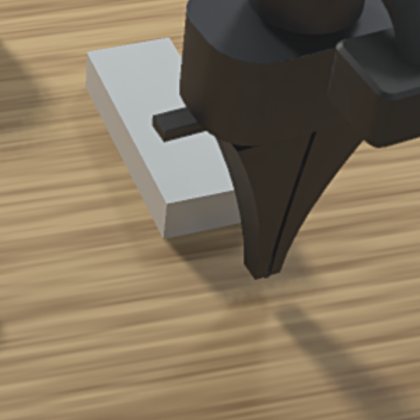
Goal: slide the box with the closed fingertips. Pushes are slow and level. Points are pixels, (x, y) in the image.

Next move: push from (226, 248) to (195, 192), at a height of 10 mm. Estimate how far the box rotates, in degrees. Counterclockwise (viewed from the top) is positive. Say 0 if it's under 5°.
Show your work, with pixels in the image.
In the image, it goes mostly up.
The center of mass is at (166, 132).
The push's line passes through the center of mass.
Pushing up, through the center of mass, slides it with almost no turn.
Answer: 0
